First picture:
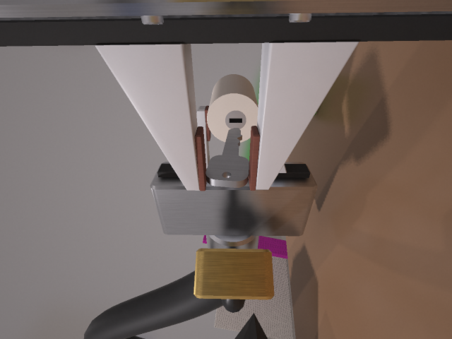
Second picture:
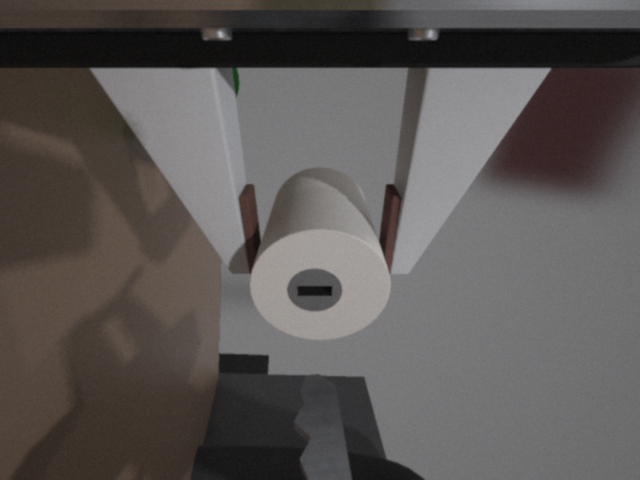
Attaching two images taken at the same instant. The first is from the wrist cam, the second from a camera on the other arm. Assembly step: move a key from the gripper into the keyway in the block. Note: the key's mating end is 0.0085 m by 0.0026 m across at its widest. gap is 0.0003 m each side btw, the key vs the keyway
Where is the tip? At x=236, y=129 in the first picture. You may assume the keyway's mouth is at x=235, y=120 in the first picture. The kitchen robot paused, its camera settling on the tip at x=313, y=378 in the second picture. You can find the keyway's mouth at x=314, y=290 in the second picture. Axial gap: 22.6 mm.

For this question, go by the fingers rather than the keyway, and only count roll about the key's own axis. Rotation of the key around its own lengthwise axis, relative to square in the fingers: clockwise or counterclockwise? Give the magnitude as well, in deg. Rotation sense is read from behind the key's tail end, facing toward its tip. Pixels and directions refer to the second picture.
0 degrees
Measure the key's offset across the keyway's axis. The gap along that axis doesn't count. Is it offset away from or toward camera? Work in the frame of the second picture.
Away
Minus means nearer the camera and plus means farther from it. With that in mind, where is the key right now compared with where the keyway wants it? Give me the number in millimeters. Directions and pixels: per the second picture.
+4.3 mm
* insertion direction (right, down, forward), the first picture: [0.02, -0.60, 0.80]
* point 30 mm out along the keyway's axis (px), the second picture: x=312, y=400
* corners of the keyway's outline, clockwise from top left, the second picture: x=297, y=286, x=332, y=286, x=332, y=295, x=297, y=295
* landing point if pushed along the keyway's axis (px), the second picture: x=314, y=303
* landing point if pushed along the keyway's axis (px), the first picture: x=235, y=114
